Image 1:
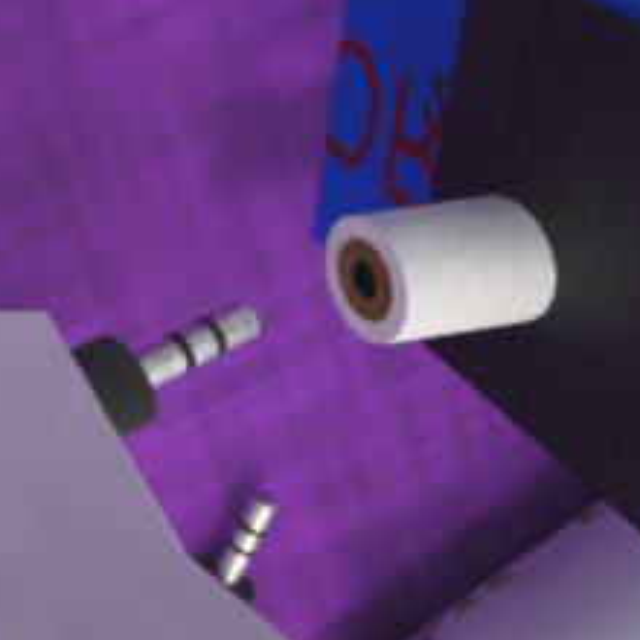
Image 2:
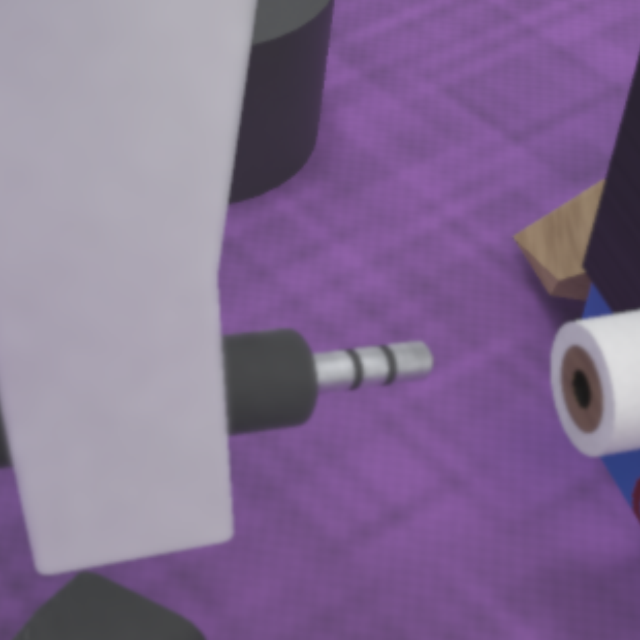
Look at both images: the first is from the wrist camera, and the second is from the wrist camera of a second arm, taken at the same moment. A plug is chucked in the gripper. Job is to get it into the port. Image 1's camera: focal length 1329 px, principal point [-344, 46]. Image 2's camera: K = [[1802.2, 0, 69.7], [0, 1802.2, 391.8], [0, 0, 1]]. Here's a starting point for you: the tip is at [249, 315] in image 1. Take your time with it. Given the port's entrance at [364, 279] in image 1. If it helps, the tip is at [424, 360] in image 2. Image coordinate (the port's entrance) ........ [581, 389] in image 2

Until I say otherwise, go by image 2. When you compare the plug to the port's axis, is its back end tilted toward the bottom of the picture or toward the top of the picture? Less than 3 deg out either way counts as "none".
none
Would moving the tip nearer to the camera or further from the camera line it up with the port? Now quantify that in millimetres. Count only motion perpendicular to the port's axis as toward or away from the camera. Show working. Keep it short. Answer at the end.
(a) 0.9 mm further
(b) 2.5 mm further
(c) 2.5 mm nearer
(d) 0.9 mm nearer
Image 2: tip at [424, 360], port at [581, 389]
Image 1: tip at [249, 315], port at [364, 279]
Let g be the gap along the axis, d the offset away from image 2's camera, and s the offset downward in image 2
s ≈ -5.0 mm
In image 2 it looks 12.7 mm out along the axis: 0.9 g + 0.43 d + 0.01 s = 12.7
In image 1 it looks 1.6 mm across the axis (down is positive): -0.99 d + 0.17 s = 1.6
Solving: g = 15.3 mm, d = -2.5 mm
=> b
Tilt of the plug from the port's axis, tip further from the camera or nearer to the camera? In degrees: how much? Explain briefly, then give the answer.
If it were straight, the plug would be seen about 69° from end-on
It's seen about 53° from end-on
Its back end leans 69 - 53 = 16° nearer to the camera, so its tip points further from the camera
=> further, 16 deg
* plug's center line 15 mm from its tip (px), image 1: [115, 383]
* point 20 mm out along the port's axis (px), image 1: [170, 309]
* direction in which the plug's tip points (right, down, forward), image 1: [0.90, -0.35, 0.24]
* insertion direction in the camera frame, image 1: [0.99, -0.12, 0.11]
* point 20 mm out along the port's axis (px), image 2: [374, 425]
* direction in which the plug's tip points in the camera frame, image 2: [0.90, -0.11, 0.43]
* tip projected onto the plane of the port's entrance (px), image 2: [584, 333]
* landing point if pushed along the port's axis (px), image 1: [403, 291]
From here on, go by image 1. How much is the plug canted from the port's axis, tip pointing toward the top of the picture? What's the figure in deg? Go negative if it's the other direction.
15
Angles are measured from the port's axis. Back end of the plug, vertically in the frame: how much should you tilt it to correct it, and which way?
15°, up
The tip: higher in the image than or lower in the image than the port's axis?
lower
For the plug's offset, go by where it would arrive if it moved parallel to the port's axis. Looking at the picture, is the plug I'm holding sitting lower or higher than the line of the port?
lower
